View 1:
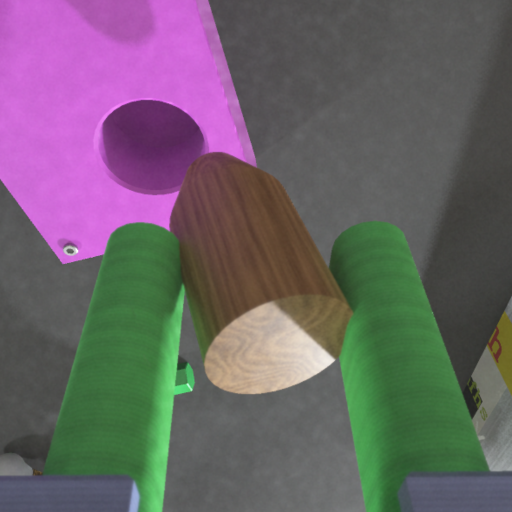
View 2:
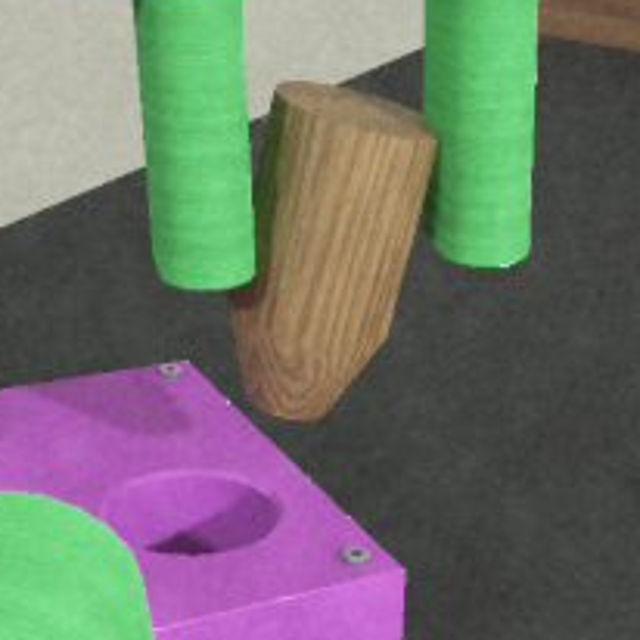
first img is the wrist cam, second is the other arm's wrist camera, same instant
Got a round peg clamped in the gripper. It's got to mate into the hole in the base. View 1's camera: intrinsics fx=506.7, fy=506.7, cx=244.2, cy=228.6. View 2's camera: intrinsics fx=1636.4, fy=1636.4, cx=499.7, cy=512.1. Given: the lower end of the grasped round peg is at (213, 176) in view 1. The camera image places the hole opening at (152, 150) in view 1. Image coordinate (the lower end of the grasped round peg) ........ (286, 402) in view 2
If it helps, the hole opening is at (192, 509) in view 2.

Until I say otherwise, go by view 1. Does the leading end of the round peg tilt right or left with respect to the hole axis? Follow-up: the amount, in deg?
12° left
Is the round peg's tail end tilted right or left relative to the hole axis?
Right
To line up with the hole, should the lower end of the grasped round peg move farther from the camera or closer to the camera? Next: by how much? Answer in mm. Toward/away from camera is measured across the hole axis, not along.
5.0 mm farther
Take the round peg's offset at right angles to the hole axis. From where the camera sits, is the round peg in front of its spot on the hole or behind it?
in front
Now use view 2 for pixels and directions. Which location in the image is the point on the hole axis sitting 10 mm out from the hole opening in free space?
(191, 452)
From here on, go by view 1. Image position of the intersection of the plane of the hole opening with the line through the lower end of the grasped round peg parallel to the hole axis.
(212, 137)
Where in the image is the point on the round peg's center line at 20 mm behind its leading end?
(237, 235)
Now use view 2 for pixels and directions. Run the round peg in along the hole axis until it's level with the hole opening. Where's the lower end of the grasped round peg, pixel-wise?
(284, 493)
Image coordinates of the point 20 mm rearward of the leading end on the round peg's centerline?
(315, 283)
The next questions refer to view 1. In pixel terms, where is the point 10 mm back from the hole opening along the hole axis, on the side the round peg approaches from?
(149, 173)
